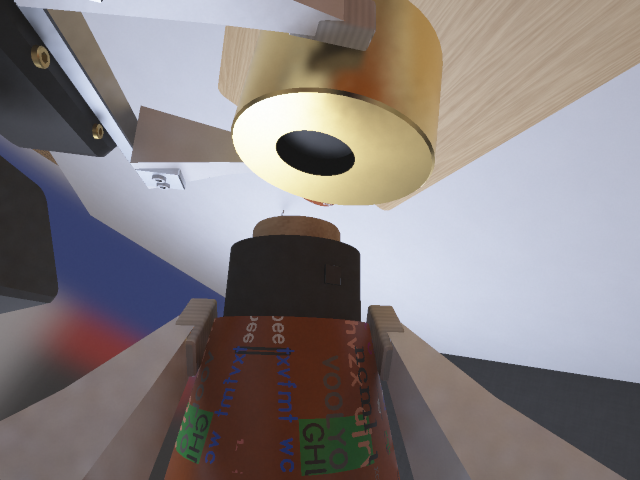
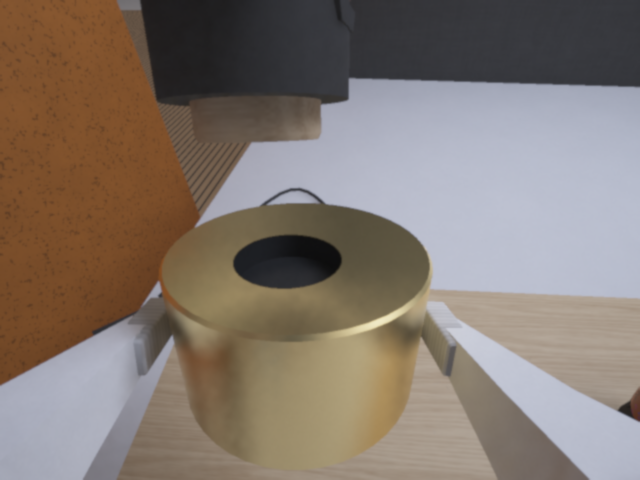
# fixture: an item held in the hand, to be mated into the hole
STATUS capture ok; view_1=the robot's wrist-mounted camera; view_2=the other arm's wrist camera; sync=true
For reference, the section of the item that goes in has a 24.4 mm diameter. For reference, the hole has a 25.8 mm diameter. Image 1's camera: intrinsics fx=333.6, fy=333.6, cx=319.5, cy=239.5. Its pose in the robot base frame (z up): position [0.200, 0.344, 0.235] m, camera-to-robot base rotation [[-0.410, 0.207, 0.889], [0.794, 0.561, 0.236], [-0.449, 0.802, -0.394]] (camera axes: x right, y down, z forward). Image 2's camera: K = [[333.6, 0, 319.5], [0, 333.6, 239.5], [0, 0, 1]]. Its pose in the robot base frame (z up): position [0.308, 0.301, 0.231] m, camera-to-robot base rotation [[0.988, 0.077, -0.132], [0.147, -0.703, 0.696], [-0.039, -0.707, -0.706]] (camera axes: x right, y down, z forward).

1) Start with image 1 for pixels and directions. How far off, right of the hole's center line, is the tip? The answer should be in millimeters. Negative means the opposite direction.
-0.7
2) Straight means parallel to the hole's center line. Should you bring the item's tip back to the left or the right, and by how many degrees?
The right, 8°
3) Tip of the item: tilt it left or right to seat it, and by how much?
Right by 8°
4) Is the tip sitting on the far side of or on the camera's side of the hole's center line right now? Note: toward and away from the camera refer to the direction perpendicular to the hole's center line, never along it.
camera's side
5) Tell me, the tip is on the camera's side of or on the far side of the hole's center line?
camera's side
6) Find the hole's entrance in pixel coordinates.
(315, 155)
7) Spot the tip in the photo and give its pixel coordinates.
(297, 230)
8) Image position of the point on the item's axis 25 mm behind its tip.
(292, 321)
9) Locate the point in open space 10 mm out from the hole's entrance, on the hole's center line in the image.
(309, 183)
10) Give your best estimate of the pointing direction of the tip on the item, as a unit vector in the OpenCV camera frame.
[0.03, -0.95, 0.30]
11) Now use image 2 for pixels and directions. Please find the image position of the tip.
(260, 140)
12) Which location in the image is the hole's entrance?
(288, 257)
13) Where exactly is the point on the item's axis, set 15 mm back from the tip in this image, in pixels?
(253, 55)
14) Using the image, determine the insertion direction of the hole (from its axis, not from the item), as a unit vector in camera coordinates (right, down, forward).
[-0.01, 0.89, 0.45]
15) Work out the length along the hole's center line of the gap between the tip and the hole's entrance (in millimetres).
27.5
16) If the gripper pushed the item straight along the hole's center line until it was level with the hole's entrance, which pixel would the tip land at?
(268, 260)
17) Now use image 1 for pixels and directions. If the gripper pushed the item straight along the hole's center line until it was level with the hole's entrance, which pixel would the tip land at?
(314, 147)
